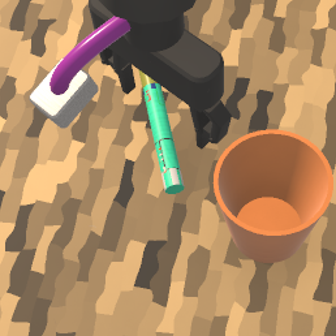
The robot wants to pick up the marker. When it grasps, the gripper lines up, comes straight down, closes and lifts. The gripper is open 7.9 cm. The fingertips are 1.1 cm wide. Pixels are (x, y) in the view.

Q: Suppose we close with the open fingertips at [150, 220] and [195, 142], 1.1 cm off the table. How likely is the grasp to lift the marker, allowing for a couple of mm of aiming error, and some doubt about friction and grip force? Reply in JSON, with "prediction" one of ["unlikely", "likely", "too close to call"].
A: {"prediction": "too close to call"}
